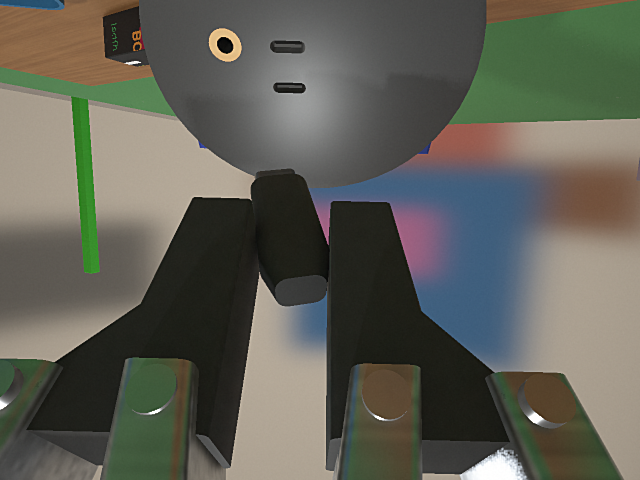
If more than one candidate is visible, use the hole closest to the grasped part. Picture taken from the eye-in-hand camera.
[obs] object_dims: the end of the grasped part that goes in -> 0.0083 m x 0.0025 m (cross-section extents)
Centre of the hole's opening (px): (289, 87)
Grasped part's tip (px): (274, 174)
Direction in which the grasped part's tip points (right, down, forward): [-0.20, -0.60, 0.78]
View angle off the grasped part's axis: 28°
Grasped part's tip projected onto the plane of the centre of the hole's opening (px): (287, 84)
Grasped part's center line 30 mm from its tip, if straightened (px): (256, 301)
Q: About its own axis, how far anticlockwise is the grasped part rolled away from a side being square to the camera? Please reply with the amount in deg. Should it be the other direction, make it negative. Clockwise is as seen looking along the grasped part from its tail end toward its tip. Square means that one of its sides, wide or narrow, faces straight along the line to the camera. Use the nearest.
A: -7
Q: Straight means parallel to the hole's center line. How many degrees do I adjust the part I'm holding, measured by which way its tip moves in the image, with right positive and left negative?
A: 10°
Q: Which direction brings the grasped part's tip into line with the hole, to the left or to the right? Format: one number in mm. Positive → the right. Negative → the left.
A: 1
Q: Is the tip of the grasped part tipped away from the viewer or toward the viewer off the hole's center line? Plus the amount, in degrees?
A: Away, 14°
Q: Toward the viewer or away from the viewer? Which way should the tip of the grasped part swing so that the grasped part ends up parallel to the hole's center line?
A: Toward
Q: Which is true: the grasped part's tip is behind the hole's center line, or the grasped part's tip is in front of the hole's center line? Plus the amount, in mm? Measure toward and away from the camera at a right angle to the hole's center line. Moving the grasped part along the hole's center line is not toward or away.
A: In front, 1 mm
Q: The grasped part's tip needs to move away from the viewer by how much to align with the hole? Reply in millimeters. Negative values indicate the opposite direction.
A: 1
